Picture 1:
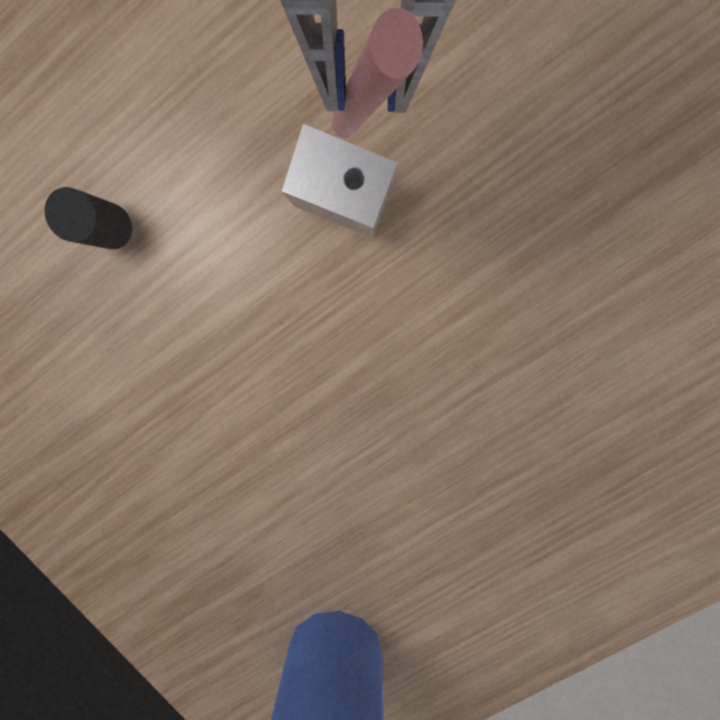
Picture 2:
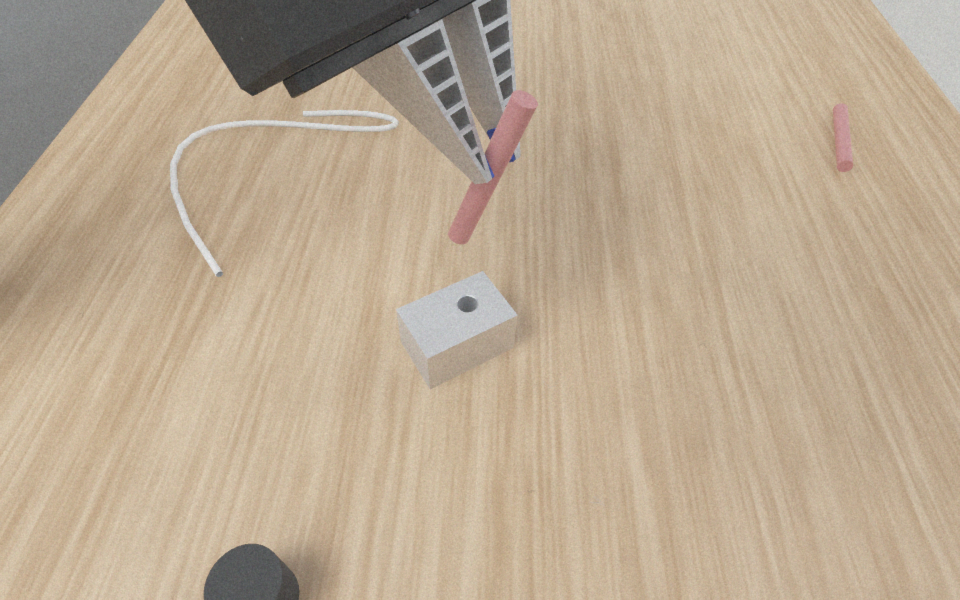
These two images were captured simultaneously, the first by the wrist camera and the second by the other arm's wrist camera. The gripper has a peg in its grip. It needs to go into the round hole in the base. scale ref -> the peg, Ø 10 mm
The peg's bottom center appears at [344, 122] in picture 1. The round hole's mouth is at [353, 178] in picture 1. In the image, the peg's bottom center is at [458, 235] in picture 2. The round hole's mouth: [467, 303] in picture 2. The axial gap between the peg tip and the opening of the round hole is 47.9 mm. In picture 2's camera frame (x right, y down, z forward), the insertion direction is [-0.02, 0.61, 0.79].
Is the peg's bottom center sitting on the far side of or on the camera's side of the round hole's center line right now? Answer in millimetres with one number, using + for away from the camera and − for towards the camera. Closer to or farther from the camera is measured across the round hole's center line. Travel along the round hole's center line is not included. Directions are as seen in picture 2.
2
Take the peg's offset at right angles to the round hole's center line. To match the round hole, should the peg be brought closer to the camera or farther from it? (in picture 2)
Closer
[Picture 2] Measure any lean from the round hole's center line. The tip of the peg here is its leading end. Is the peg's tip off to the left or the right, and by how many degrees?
The left, 19°
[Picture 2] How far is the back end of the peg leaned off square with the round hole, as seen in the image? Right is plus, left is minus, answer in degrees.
19°
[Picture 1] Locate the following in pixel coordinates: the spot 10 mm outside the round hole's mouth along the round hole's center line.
[353, 171]
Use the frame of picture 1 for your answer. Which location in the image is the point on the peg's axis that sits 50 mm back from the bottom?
[371, 82]
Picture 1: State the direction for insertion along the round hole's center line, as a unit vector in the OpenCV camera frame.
[0.03, -0.18, 0.98]
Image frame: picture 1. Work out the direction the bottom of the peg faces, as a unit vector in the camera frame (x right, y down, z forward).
[-0.17, -0.42, 0.89]
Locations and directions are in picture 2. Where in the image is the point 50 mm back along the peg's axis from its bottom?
[500, 150]
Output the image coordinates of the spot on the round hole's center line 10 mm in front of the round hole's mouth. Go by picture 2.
[467, 291]
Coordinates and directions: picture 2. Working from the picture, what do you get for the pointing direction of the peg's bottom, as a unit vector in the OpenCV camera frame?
[-0.35, 0.57, 0.74]
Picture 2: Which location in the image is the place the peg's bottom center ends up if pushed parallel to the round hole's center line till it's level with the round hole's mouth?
[459, 301]
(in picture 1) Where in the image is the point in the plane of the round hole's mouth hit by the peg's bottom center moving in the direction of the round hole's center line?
[351, 169]
